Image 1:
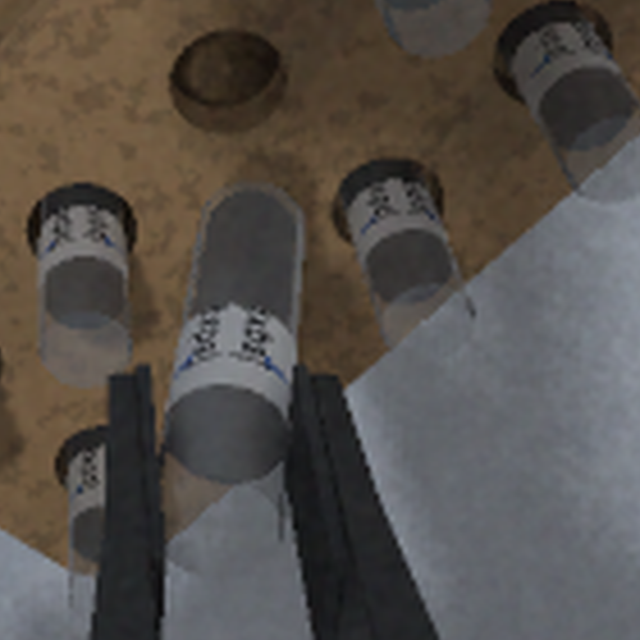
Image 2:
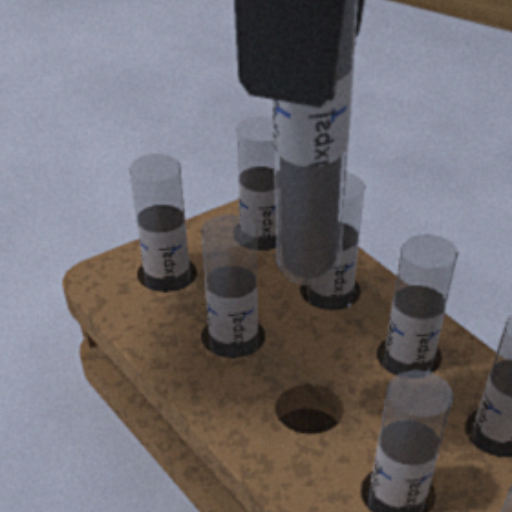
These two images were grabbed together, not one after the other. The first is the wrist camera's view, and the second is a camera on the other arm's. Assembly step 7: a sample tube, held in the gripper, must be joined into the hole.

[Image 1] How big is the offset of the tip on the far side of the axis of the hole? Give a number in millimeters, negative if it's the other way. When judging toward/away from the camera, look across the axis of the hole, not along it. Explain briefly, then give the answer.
Image 1: tip at (252, 220), hole at (228, 82)
Image 2: tip at (308, 264), hole at (309, 408)
Let g be the gap along the axis, d the offset away from image 1's camera, and s the offset to the right in image 1
s ≈ -0.4 mm
In image 1 it looks 13.6 mm out along the axis: 0.46 g + 0.89 d = 13.6
In image 2 it looks 22.8 mm out along the axis: 0.71 g + 0.04 d + 0.7 s = 22.8
Solving: g = 32.6 mm, d = -1.6 mm
So: -1.6
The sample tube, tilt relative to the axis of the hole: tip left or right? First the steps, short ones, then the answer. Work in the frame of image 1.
Tip at (252, 220)
30 mm back along its center line: (229, 410)
If it were straight, that would be at (292, 412)
The difference has a component of 60.8 px left
At about 12.27 px/mm, that's 60.8 / 12.27 = 5.0 mm
Its tail end leans asin(5.0 / 30) = 10° that way, so its tip points right
So: Right
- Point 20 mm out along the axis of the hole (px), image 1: (246, 169)
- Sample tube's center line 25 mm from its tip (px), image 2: (311, 120)
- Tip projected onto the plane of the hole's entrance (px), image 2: (301, 409)
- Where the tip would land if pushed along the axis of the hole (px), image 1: (222, 70)
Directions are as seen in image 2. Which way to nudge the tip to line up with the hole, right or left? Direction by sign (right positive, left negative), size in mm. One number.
1.6
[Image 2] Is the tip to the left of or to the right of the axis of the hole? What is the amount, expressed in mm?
Left, 1.6 mm
